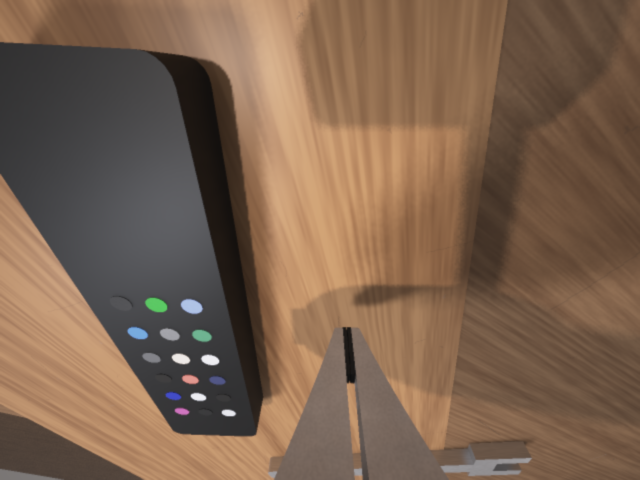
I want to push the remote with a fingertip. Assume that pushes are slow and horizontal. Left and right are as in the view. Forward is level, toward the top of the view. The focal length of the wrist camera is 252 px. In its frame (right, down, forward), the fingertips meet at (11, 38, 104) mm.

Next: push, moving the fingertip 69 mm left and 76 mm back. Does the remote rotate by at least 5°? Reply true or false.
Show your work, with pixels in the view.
The push goes from (346, 331) to (220, 412).
In the view, it goes mostly left.
The center of mass is at (184, 320).
The push's line passes below the center of mass.
Pushing left, below the center of mass, turns it clockwise.
Answer: true
